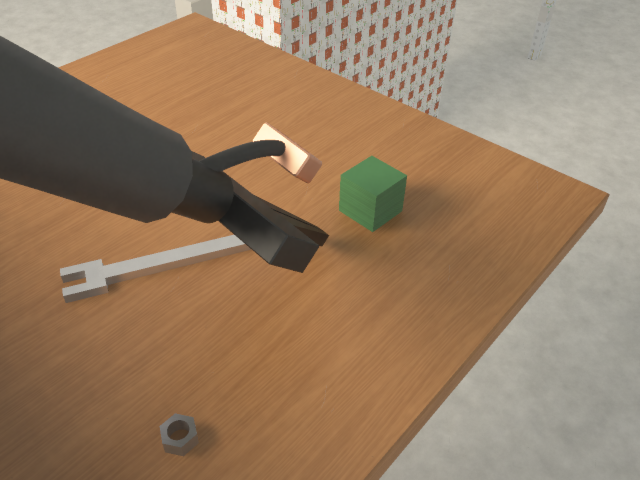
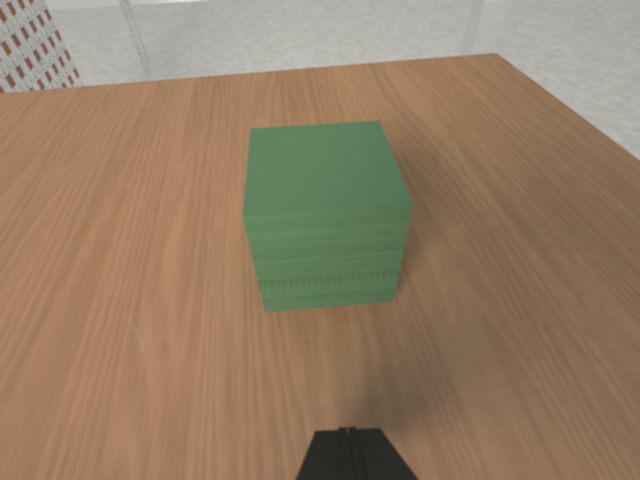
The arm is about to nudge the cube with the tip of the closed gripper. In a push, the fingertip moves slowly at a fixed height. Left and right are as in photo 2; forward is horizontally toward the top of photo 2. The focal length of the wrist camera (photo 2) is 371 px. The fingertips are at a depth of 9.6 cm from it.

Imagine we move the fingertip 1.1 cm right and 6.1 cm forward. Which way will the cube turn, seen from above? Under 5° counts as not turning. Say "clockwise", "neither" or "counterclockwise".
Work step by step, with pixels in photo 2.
The push goes from [348, 451] to [368, 268].
In photo 2, it goes mostly up.
The center of mass is at [322, 215]. Projected to the push's height, it's at [322, 241].
The push's line passes right of the center of mass.
Pushing up, right of the center of mass, turns it counterclockwise.
Answer: counterclockwise

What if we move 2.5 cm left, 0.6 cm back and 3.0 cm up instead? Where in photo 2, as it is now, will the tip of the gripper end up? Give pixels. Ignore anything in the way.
[223, 439]

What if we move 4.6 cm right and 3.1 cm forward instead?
[489, 339]

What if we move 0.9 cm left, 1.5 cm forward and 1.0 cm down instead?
[314, 405]

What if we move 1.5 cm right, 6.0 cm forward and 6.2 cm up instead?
[405, 114]

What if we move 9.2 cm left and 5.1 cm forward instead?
[84, 294]
